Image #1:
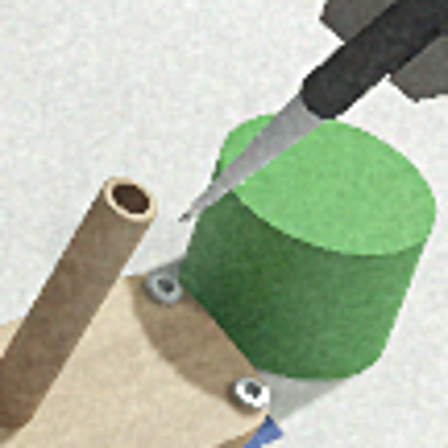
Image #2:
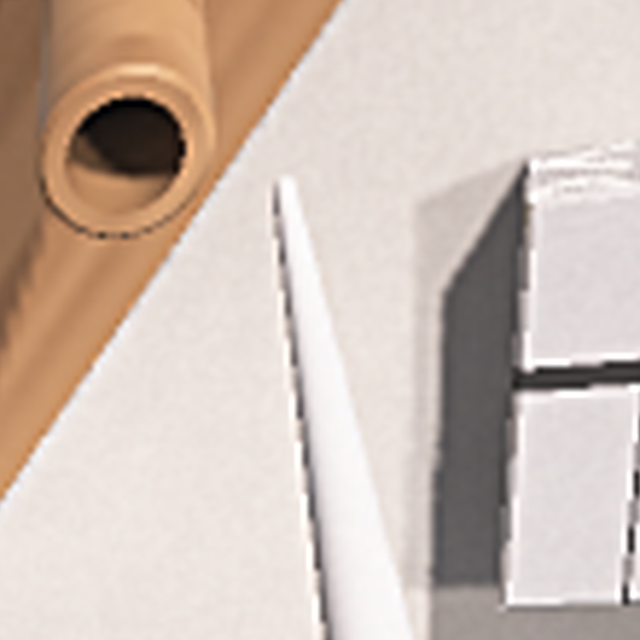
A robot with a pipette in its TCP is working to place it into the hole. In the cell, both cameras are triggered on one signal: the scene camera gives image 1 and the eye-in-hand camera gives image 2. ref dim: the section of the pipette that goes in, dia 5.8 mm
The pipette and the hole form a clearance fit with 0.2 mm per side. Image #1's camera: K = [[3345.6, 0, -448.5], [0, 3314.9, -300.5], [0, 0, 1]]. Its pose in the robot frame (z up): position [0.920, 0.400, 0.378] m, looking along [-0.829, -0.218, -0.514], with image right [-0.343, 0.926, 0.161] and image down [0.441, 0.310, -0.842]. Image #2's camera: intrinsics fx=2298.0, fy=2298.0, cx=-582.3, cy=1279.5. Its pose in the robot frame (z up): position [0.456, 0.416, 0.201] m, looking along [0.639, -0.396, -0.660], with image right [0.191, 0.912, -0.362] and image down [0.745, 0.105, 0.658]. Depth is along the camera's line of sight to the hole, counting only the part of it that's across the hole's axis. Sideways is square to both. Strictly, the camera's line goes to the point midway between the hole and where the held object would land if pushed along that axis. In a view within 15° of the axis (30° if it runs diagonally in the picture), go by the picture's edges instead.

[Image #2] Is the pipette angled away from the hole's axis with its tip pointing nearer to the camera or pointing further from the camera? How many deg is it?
nearer, 20°

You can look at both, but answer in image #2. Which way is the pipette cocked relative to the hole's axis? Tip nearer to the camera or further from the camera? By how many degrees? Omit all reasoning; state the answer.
nearer, 20°

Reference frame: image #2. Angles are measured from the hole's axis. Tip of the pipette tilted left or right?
Left

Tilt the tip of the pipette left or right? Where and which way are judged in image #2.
Right
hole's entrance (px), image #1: [130, 198]
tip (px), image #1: [182, 220]
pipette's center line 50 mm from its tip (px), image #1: [317, 101]
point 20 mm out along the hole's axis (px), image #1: [181, 114]
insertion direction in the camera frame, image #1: [-0.27, 0.73, 0.63]
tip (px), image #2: [283, 186]
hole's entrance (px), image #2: [124, 156]
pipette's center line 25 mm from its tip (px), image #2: [352, 556]
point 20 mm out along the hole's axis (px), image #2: [128, 332]
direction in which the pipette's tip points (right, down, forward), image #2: [0.01, -0.92, 0.39]
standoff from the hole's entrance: 2.3 mm
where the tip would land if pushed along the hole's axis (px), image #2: [281, 167]
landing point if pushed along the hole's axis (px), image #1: [176, 229]
